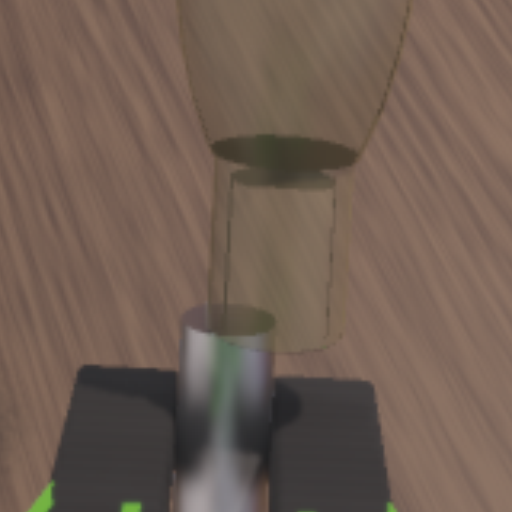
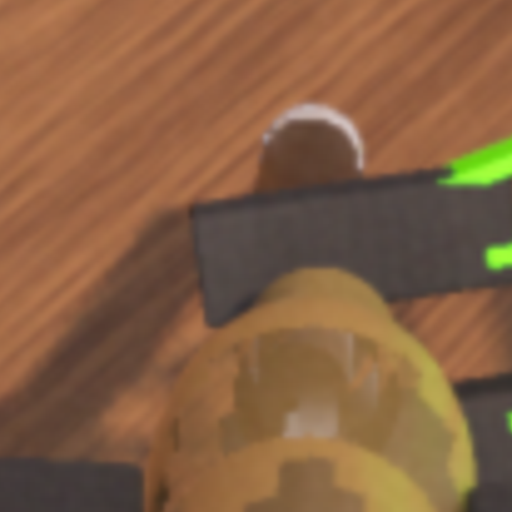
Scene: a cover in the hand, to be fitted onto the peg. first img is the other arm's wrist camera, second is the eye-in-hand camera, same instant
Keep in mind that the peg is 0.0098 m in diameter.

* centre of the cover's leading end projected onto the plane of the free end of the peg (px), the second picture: (319, 342)
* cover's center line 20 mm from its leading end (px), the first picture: (285, 134)
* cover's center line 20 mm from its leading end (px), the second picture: (316, 402)
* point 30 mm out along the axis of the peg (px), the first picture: (243, 30)
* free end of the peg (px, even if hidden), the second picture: (296, 397)
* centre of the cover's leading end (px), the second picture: (319, 343)
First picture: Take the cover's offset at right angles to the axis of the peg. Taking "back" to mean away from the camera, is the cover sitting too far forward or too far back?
too far forward
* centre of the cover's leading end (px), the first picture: (275, 329)
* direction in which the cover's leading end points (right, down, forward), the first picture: [-0.05, 0.99, 0.10]
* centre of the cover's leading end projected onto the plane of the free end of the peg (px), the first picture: (274, 331)
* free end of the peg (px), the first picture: (228, 319)
